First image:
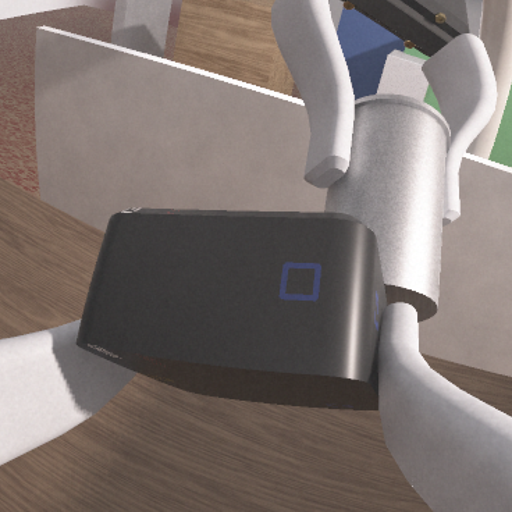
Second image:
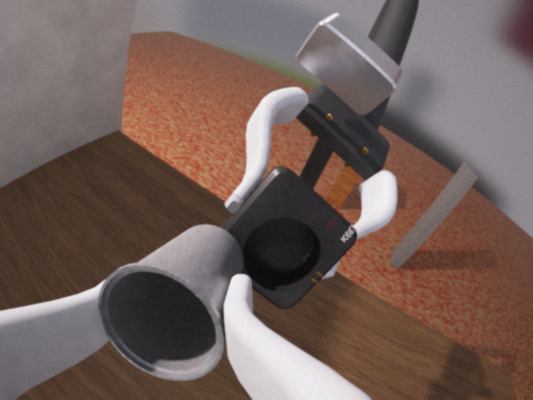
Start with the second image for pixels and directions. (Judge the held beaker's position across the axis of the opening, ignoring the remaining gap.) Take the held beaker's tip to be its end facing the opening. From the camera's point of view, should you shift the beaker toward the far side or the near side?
The near side

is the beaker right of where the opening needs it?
no

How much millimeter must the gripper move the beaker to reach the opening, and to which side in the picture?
32.5 mm to the right

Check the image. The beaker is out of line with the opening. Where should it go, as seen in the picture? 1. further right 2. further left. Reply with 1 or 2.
1

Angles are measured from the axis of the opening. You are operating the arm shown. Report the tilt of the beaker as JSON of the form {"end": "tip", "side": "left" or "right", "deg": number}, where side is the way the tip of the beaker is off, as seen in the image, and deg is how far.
{"end": "tip", "side": "right", "deg": 3}
